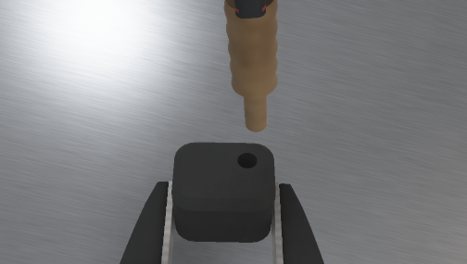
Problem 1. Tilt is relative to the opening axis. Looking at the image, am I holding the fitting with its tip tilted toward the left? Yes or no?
No
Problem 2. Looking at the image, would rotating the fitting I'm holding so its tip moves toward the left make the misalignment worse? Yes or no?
No
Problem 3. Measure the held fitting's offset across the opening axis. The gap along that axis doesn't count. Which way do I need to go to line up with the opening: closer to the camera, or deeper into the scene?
Deeper into the scene.
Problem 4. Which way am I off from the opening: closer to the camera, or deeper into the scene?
Closer to the camera.
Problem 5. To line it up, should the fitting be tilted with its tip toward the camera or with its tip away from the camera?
Tilt it 3° with its tip toward the camera.
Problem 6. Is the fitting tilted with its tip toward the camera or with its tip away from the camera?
It's tilted 3° with its tip away from the camera.
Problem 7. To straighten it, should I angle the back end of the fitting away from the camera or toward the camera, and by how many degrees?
Away from the camera, 3 degrees
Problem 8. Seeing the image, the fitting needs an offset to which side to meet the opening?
The left
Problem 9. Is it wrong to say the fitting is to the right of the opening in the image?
No
